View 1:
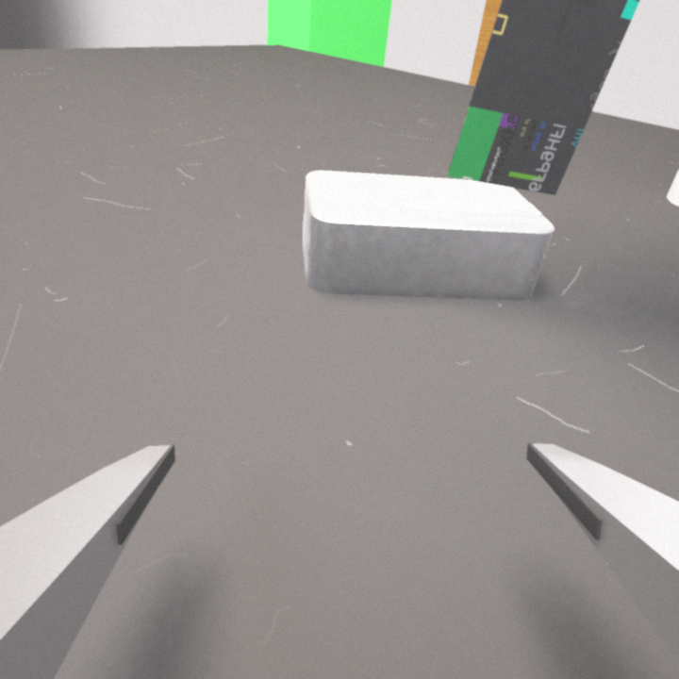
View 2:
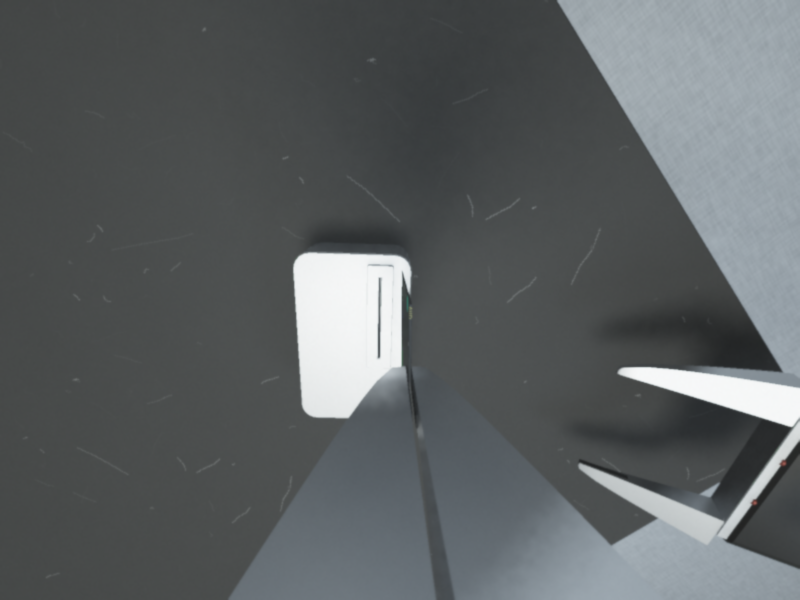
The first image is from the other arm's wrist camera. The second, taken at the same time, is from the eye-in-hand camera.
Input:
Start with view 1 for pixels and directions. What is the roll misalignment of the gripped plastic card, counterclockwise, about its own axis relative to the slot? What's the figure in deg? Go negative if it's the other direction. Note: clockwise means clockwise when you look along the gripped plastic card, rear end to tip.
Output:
2

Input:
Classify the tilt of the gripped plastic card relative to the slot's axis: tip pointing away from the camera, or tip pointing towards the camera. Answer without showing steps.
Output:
Towards

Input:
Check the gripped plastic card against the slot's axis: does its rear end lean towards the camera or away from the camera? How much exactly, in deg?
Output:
Away, 3 deg

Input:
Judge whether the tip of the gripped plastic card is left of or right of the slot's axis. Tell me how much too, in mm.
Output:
Right, 12 mm
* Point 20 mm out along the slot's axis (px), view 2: (378, 332)
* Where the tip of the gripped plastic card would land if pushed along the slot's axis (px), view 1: (494, 215)
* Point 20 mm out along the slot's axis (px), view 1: (479, 163)
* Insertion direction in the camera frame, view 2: [-0.02, -0.32, 0.95]
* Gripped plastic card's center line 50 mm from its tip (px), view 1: (547, 65)
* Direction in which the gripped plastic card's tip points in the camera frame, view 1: [-0.20, 0.82, 0.54]
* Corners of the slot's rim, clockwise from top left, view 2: (379, 279), (381, 279), (379, 357), (377, 357)
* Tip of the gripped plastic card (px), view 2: (401, 316)
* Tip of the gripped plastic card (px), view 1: (502, 185)
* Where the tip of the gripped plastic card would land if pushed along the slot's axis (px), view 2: (401, 308)
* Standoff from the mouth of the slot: 14 mm
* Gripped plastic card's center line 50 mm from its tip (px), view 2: (405, 345)
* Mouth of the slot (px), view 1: (469, 204)
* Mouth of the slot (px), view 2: (379, 319)

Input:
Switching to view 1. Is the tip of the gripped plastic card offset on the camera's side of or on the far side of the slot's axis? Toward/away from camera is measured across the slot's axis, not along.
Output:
Camera's side

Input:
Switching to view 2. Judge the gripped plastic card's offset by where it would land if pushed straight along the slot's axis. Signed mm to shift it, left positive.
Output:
14 mm

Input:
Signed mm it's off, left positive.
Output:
-14 mm
